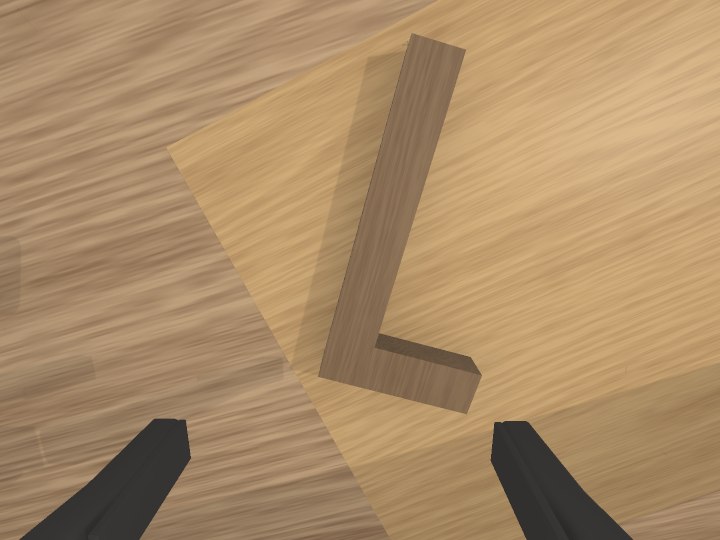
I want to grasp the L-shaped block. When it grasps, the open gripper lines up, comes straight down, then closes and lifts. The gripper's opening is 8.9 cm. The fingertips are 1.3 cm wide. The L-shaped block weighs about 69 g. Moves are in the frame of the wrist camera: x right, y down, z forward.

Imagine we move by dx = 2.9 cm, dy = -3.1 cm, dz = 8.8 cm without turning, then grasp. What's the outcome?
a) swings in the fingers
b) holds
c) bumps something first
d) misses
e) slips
b

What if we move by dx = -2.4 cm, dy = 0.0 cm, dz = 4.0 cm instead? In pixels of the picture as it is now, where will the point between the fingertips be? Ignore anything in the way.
[287, 392]

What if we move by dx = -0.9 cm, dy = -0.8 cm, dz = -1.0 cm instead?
[302, 425]

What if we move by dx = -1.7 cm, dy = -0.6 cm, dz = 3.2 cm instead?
[299, 383]

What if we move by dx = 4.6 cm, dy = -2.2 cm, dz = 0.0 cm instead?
[494, 365]
